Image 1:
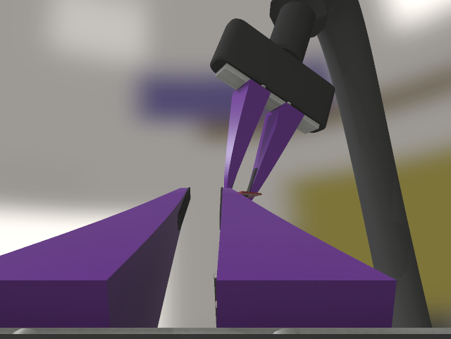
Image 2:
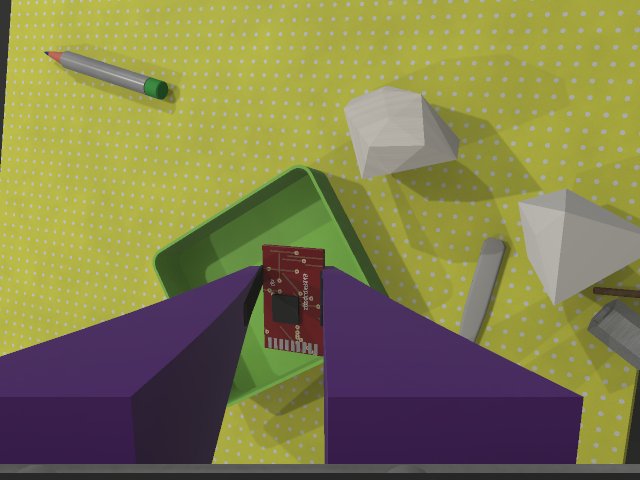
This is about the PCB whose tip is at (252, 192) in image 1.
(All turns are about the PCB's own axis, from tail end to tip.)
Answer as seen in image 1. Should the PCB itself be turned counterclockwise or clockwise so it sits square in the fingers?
Clockwise
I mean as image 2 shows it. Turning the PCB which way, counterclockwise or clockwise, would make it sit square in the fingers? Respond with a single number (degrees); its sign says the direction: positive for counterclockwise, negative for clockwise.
20
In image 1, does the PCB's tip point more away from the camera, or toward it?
Toward
